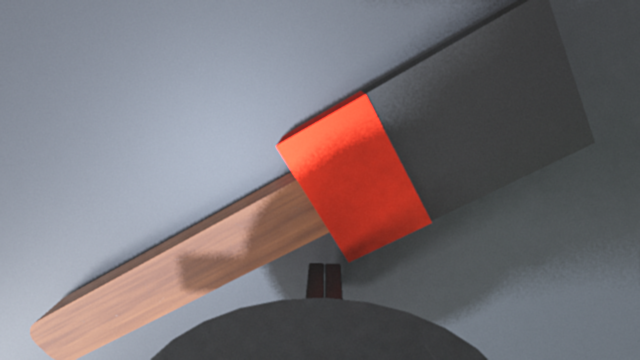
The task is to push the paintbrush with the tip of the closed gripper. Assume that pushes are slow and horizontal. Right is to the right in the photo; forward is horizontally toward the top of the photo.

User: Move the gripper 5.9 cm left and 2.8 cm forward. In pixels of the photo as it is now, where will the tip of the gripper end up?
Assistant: (130, 209)

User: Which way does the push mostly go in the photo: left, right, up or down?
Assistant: left

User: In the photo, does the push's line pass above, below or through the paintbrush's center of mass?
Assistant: Below it

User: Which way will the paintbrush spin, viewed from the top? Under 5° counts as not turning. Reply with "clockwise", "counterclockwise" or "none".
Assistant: clockwise
